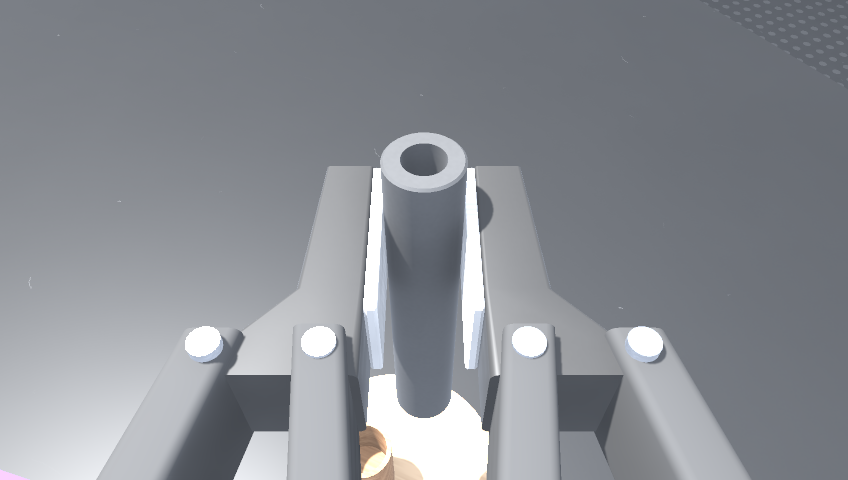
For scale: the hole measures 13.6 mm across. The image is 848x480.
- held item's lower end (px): [424, 392]
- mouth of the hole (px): [362, 448]
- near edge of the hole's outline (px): [363, 472]
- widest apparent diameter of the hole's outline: 50 px
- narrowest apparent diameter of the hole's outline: 47 px
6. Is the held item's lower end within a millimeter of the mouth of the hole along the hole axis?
no
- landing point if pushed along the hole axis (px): [424, 441]
